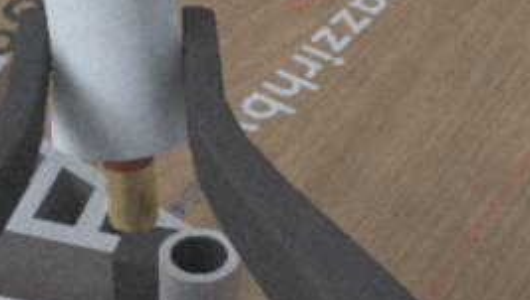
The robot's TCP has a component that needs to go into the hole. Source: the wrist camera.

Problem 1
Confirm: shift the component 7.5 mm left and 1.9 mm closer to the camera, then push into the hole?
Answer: Not yet. That move goes the wrong way. Swing the component's back end 4° right and 10° closer to the camera, pivoting on its tip. Move the component 7.5 mm right and 1.9 mm closer to the camera. Then slide it straight in.

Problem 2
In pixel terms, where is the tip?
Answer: (135, 219)

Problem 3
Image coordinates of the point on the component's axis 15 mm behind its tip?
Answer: (122, 103)

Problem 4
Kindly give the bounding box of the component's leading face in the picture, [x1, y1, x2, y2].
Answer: [110, 207, 159, 232]

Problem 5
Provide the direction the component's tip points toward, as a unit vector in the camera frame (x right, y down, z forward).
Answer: [0.10, 0.94, 0.33]

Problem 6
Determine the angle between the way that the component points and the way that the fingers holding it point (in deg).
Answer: 106

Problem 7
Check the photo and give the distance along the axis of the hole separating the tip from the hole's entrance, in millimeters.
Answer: 3.9

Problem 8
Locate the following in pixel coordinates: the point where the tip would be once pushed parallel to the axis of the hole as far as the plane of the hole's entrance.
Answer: (136, 245)

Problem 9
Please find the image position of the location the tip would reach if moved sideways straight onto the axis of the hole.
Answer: (198, 228)

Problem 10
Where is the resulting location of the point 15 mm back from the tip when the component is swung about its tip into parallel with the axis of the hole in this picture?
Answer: (129, 114)
